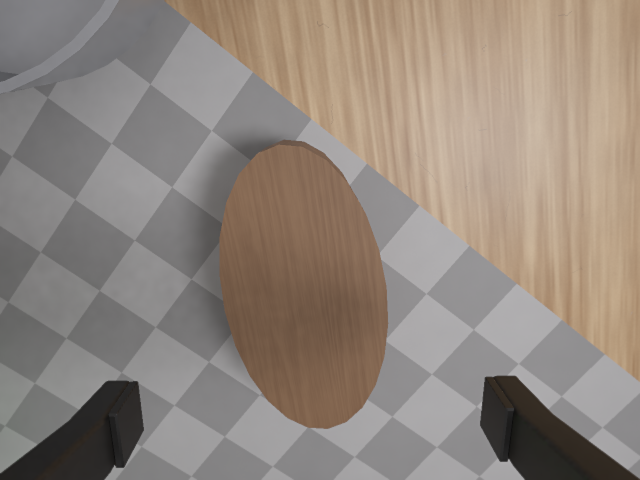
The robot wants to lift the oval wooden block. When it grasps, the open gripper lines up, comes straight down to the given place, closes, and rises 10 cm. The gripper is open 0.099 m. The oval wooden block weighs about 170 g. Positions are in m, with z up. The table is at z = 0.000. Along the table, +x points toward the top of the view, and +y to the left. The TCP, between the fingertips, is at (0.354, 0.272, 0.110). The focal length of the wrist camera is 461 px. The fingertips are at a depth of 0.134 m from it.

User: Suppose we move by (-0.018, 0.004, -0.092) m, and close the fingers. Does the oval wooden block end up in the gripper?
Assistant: Yes.
